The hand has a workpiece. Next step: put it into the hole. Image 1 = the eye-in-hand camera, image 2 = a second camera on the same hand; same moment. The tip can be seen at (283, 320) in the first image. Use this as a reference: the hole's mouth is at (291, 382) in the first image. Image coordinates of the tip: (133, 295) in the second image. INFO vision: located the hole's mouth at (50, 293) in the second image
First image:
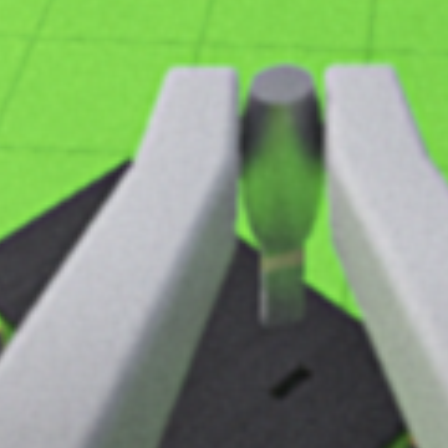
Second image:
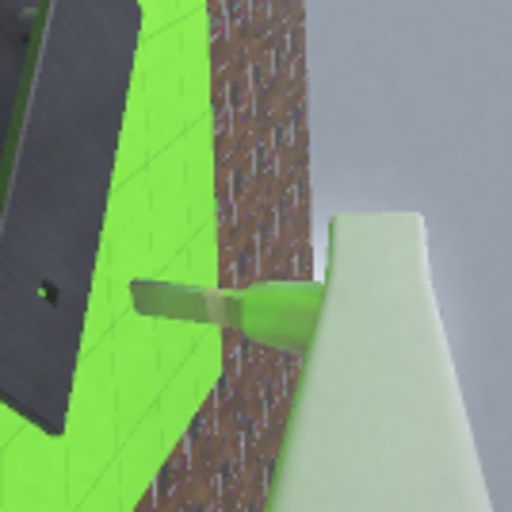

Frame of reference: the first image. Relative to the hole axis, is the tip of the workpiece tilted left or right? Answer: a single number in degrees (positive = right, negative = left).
-1
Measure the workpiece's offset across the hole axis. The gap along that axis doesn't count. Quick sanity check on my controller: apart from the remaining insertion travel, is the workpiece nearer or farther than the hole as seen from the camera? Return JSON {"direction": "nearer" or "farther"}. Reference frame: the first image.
{"direction": "nearer"}
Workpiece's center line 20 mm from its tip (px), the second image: (289, 316)
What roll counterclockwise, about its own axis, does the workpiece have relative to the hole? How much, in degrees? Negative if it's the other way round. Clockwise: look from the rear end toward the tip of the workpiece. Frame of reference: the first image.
-28
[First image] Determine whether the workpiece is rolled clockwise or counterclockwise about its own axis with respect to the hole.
Clockwise
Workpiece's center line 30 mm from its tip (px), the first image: (282, 135)
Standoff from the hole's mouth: 1.1 cm
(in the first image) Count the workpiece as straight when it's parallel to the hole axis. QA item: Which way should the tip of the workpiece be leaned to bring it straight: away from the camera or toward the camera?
The tip should be leaned 7° toward the camera.
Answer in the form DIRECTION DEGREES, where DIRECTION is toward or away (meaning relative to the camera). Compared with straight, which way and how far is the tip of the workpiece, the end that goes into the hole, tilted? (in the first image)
away 7
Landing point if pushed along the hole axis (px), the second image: (46, 292)
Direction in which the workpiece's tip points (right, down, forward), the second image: [-0.96, -0.05, 0.27]
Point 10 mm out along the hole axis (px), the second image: (128, 295)
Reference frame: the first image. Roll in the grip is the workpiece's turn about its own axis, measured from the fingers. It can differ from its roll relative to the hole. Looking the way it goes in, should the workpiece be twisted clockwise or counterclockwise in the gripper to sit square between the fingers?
It should be twisted clockwise in the gripper.
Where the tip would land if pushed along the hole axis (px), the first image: (286, 389)
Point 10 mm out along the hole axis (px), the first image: (288, 319)
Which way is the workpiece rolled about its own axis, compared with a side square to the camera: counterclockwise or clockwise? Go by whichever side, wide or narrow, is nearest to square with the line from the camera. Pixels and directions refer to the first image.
Counterclockwise
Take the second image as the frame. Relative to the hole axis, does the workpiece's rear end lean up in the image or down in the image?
Down
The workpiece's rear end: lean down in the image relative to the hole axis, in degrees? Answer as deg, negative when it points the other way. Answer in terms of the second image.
5
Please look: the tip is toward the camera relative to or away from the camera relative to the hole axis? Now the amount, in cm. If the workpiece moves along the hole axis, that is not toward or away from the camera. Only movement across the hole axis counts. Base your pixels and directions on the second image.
Toward, 0.1 cm
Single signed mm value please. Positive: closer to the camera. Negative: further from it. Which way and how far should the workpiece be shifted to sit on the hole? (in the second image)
-1
